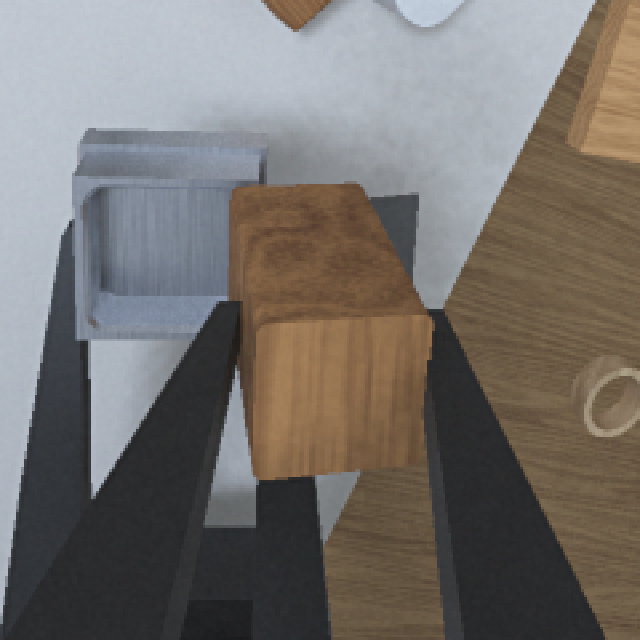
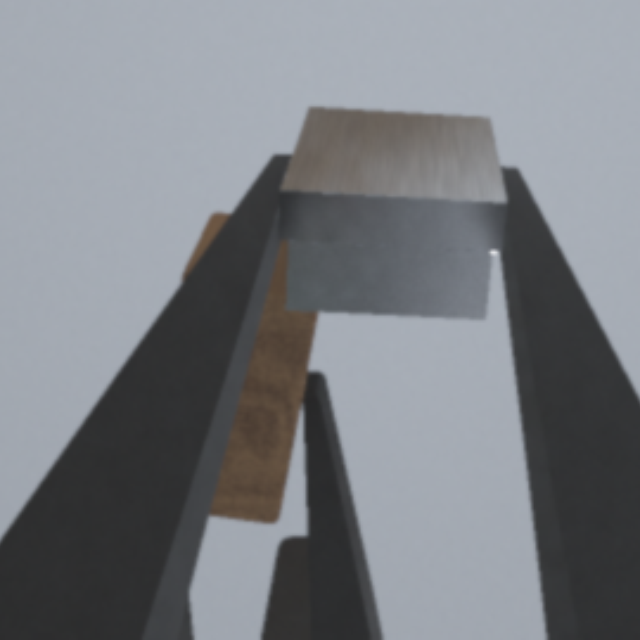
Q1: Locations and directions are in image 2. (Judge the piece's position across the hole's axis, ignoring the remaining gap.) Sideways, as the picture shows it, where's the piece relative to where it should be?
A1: Too far left
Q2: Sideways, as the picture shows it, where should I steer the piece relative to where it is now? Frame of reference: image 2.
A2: Further right
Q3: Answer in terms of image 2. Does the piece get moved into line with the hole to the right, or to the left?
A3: right
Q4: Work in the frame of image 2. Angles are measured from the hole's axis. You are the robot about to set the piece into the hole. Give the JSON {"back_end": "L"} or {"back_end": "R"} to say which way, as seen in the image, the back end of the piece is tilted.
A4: {"back_end": "L"}
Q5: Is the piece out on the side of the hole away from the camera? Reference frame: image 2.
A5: Yes
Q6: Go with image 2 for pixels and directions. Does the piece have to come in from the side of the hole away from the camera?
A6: Yes
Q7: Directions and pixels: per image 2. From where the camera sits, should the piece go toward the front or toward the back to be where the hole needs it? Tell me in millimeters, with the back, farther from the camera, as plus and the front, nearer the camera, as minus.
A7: -6.8 mm
